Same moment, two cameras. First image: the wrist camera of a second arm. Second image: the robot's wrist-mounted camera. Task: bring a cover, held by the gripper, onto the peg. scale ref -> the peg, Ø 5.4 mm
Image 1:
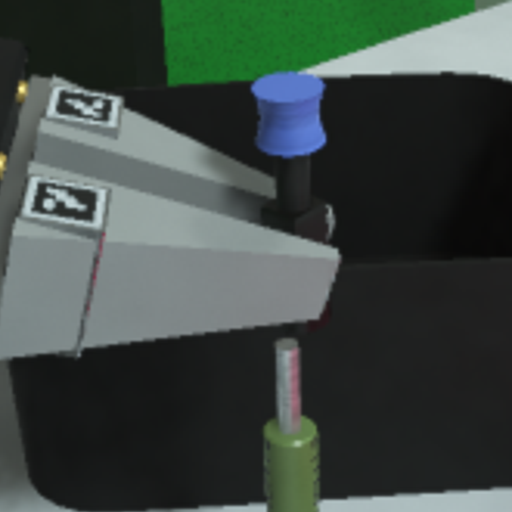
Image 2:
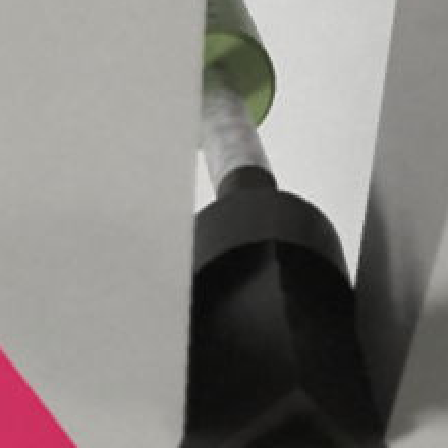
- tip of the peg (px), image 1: [286, 344]
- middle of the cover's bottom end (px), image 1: [299, 316]
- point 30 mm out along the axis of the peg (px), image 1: [282, 226]
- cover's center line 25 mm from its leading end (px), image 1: [294, 220]
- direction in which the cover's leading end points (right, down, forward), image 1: [0.06, 0.74, 0.67]
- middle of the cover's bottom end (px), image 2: [256, 266]
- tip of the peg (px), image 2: [247, 193]
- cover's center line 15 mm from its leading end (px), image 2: [271, 361]
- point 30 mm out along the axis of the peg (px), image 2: [312, 385]
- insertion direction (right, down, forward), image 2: [-0.07, -0.58, 0.81]
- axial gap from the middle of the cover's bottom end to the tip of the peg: 7.4 mm
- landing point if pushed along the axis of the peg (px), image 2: [243, 226]
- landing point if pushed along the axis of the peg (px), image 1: [300, 344]

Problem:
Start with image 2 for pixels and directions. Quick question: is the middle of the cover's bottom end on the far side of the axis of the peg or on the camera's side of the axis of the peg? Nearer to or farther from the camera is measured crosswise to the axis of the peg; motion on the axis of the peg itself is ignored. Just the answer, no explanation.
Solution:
far side

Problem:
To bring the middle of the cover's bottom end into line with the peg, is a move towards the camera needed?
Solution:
yes

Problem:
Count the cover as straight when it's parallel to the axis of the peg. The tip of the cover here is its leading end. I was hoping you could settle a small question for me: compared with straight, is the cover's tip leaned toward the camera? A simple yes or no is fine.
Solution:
No

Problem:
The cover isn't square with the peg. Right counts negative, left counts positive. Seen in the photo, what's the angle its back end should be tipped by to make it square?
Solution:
-4°

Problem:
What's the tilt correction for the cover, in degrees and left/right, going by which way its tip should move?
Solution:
4° left

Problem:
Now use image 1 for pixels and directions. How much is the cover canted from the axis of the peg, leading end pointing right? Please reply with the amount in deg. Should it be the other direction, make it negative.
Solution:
1

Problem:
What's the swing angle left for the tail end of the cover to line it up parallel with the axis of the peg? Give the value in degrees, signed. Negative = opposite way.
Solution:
-1
